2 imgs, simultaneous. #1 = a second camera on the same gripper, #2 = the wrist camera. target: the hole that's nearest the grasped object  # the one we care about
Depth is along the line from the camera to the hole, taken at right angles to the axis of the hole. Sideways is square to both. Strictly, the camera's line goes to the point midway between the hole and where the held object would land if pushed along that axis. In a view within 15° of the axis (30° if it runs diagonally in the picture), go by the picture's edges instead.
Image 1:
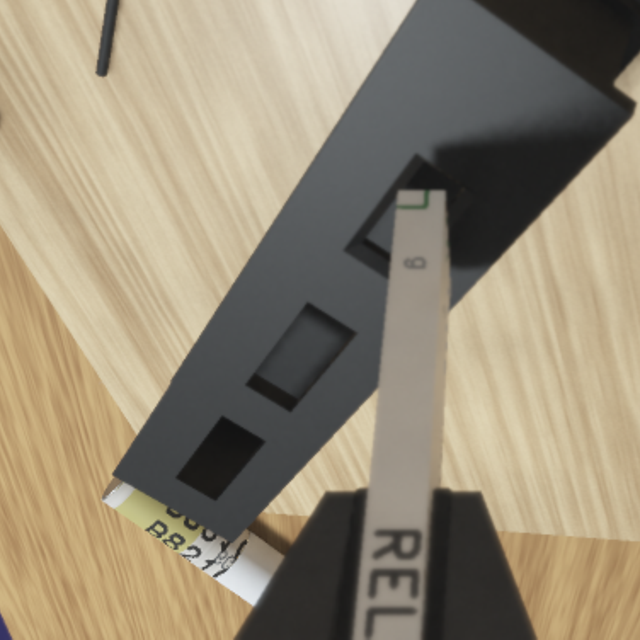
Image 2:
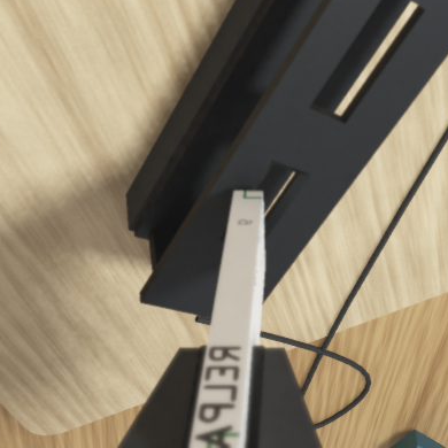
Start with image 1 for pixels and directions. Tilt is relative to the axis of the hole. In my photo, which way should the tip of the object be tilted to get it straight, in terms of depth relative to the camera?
Away from the camera
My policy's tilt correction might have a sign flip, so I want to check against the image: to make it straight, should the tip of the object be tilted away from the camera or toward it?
The tip should be tilted away from the camera.
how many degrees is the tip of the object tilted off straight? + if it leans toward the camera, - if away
+3°
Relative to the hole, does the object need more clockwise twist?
Yes.
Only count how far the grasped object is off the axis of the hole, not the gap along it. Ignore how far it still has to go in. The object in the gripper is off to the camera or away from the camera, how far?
To the camera, 4 mm.
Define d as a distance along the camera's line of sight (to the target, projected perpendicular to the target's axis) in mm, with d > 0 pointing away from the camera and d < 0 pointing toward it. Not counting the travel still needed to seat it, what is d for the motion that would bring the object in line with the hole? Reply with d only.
4
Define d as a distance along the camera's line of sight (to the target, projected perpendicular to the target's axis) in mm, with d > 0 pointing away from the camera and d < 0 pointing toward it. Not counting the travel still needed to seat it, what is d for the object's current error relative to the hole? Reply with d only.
-4
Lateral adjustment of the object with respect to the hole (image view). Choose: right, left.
Left
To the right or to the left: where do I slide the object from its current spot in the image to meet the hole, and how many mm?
To the left, 4 mm
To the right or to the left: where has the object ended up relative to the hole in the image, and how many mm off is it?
To the right, 4 mm
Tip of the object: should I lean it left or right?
Right.
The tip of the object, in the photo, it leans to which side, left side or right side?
left
